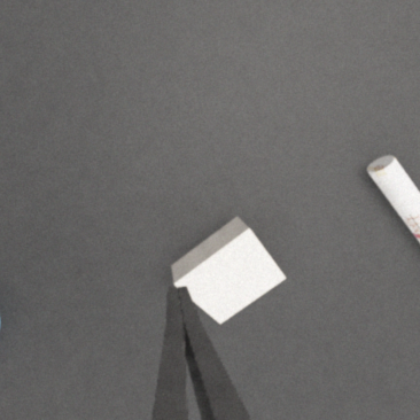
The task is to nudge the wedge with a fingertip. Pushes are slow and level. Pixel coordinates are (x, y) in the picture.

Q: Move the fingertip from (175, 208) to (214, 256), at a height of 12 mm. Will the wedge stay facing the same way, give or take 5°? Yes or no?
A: Yes
